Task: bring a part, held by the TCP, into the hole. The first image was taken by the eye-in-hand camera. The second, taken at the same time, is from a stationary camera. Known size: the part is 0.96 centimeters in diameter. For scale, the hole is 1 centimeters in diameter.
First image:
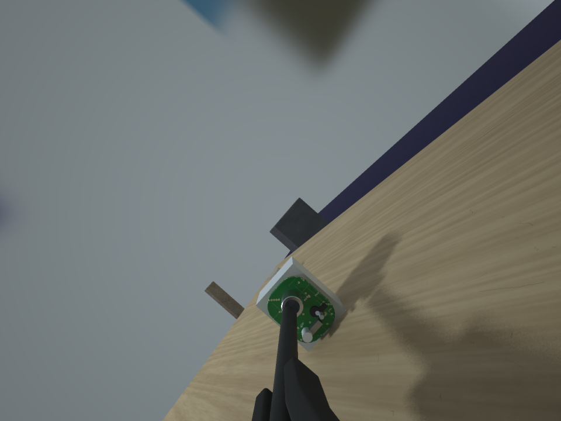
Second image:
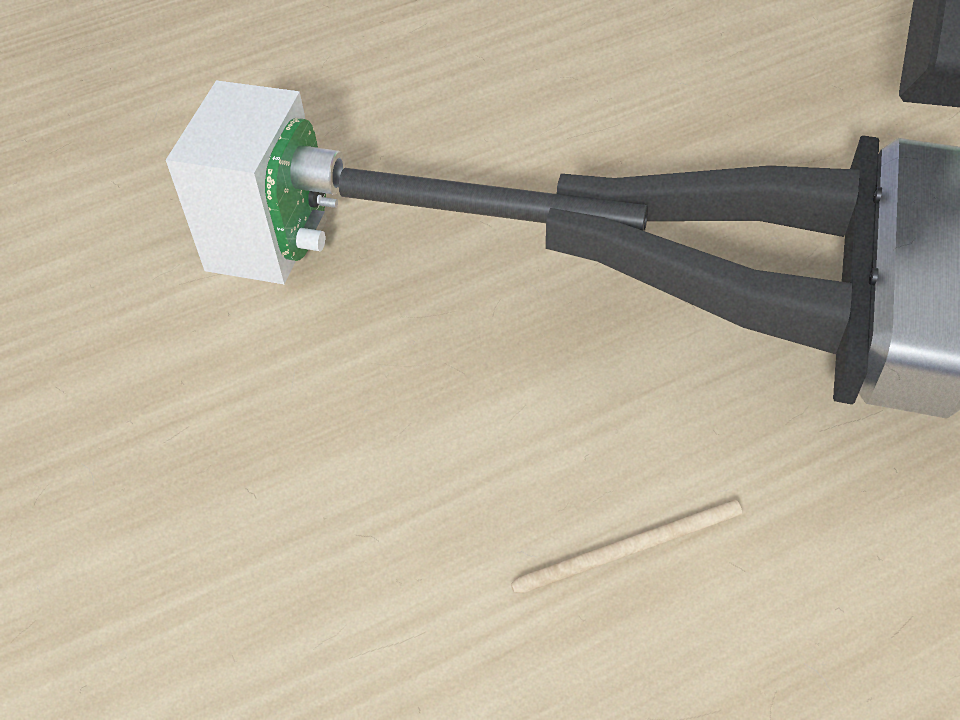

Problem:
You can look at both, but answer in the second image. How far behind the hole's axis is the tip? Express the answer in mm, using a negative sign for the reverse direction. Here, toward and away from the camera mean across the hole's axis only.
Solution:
-2
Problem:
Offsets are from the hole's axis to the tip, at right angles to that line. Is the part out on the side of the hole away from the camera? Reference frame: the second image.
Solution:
No
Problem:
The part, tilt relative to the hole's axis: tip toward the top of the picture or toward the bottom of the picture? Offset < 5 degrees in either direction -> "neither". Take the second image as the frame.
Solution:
neither
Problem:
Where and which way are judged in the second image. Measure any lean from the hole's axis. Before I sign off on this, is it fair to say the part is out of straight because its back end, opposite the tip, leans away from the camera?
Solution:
No
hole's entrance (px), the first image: (292, 307)
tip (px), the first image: (289, 313)
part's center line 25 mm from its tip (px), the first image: (288, 331)
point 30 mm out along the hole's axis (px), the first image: (293, 328)
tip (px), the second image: (344, 182)
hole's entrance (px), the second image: (337, 172)
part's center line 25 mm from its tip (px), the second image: (416, 191)
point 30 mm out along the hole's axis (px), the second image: (424, 185)
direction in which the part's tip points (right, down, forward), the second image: [-0.96, -0.15, 0.22]
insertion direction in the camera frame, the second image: [-0.97, -0.17, 0.19]
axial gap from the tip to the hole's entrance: 3 mm
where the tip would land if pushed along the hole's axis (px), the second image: (334, 180)
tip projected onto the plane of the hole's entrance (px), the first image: (289, 311)
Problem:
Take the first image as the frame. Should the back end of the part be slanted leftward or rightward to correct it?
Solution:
It should be slanted rightward.
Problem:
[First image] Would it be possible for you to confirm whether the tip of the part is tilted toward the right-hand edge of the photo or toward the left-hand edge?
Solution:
It is tilted toward the right-hand edge.
